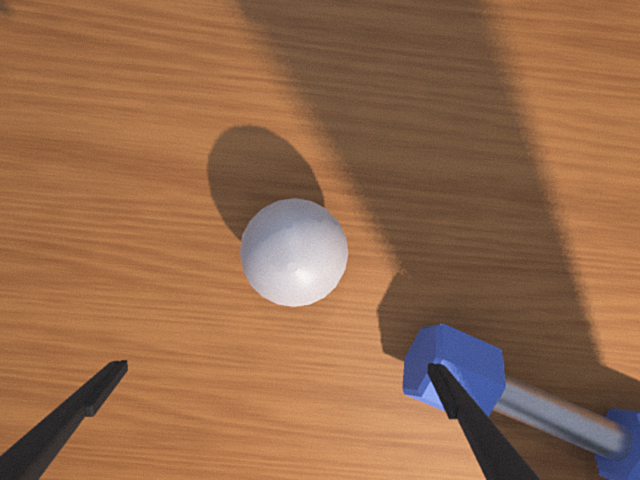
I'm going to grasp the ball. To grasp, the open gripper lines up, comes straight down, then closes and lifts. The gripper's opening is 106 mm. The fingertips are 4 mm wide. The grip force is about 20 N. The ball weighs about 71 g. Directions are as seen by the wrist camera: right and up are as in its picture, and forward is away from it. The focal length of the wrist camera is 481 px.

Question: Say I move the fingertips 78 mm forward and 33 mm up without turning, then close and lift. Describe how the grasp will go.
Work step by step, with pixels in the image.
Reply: Open fingertips: (188, 261) and (393, 264)
Their height above the table: 56 mm
Way in: clear.
The fingers overlap it by 5 mm from their tips.
They meet a corner or a slope.
That's too steep for friction to hold.
Answer: It slips out of the fingers as they lift.
